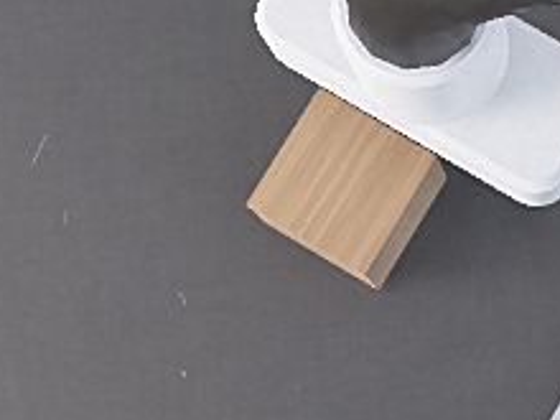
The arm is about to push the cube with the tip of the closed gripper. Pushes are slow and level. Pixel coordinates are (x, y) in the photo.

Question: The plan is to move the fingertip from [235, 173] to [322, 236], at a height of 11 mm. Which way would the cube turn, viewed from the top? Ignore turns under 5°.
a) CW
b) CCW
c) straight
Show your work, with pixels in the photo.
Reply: In the photo, it goes mostly right.
The center of mass is at [349, 191]. Projected to the push's height, it's at [354, 197].
The push's line passes below the center of mass.
Pushing right, below the center of mass, turns it counterclockwise.
Answer: b
